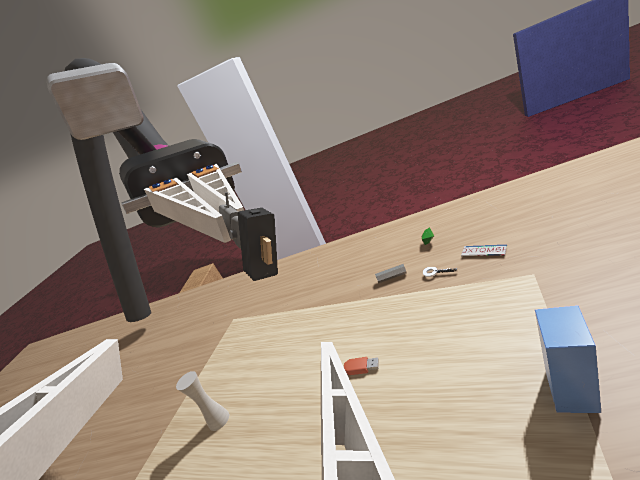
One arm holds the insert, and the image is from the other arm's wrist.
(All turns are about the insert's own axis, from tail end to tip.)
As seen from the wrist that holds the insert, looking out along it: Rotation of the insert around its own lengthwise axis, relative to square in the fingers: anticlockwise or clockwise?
Anticlockwise
